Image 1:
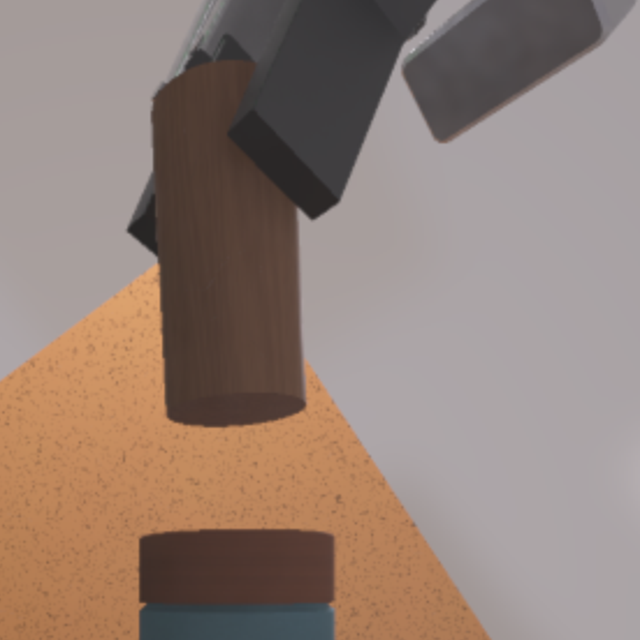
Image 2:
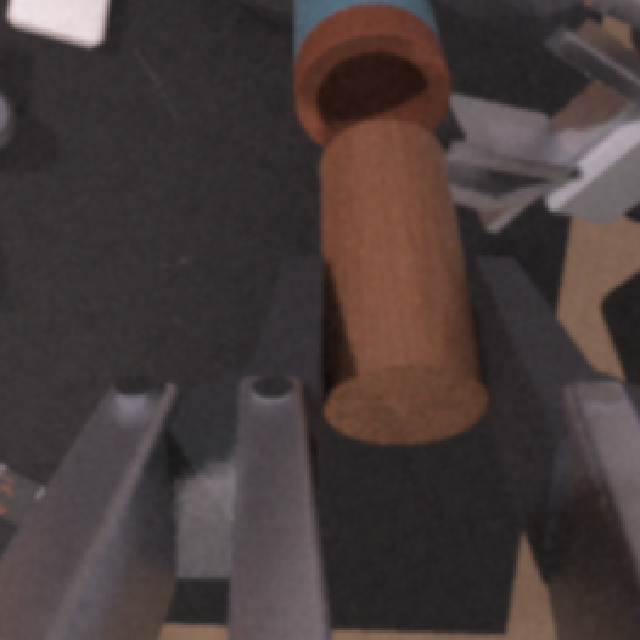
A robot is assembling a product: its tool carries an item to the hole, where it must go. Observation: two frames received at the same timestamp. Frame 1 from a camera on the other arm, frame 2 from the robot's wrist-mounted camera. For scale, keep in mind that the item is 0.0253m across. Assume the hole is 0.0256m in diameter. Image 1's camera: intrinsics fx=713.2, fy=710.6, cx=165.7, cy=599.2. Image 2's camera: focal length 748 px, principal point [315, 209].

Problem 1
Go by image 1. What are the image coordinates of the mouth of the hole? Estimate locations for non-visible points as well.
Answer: [235, 536]

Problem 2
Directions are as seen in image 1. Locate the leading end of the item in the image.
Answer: [235, 411]

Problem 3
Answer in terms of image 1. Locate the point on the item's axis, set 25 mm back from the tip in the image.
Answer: [229, 272]

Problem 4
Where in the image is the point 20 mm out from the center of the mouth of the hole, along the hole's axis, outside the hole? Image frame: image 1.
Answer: [235, 426]

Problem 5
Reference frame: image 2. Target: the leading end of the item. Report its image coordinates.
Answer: [382, 167]

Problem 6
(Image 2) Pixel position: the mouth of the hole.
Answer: [373, 100]

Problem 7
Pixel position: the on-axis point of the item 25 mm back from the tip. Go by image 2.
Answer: [391, 263]

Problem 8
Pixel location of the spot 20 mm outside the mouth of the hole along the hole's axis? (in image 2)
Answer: [381, 158]

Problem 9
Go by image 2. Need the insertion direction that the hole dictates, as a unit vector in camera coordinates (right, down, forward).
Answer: [-0.03, -0.71, 0.71]

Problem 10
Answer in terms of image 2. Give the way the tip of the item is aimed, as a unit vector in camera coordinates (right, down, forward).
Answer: [-0.01, -0.74, 0.68]

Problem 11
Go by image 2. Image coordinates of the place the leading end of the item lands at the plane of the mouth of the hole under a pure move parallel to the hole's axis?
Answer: [373, 100]

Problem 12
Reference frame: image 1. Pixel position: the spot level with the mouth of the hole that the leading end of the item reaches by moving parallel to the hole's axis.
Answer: [235, 536]

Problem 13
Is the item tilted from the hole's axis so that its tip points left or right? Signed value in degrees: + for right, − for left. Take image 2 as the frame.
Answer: 1

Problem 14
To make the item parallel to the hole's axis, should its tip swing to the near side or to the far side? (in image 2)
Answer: far side
